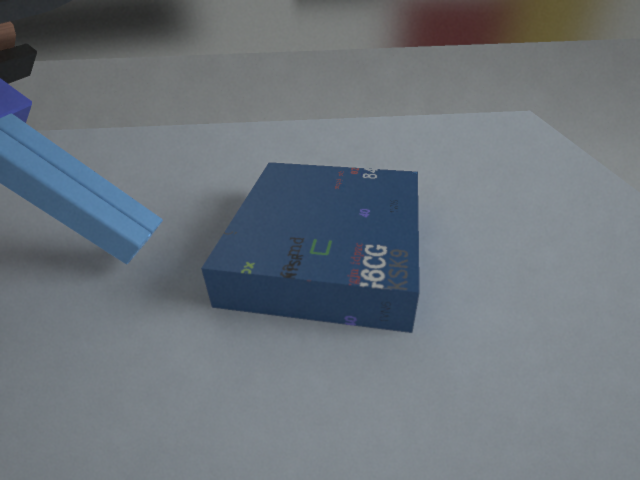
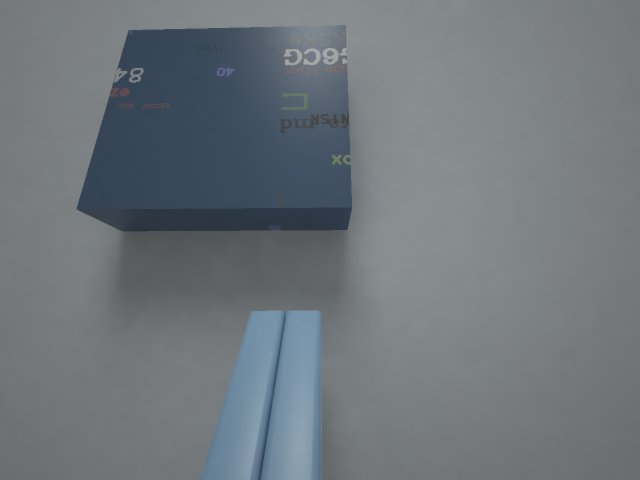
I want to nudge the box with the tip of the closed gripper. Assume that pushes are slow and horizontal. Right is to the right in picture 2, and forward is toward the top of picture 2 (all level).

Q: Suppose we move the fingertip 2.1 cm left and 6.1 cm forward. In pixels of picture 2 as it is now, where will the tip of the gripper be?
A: [237, 160]

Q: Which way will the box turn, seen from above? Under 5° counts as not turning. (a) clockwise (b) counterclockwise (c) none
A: c

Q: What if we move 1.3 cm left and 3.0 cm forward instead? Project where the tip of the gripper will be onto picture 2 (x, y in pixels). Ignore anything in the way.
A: [252, 235]
